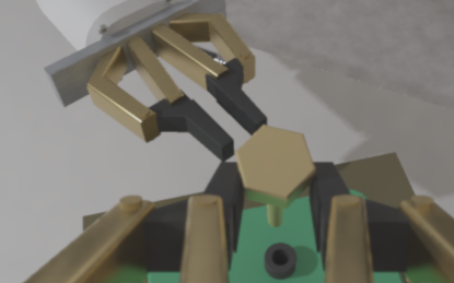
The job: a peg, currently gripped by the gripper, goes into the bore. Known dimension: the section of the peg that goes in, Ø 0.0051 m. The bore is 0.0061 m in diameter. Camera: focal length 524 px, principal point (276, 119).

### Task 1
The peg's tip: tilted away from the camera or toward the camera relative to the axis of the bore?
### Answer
away
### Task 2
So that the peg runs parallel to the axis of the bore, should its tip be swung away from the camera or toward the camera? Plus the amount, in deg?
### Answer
toward, 13°
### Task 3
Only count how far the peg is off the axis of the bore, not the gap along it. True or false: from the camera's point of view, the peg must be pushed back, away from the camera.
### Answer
False
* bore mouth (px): (280, 257)
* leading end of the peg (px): (275, 219)
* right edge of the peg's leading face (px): (283, 219)
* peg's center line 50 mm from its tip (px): (275, 167)
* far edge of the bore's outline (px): (280, 249)
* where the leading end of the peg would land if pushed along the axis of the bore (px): (275, 237)
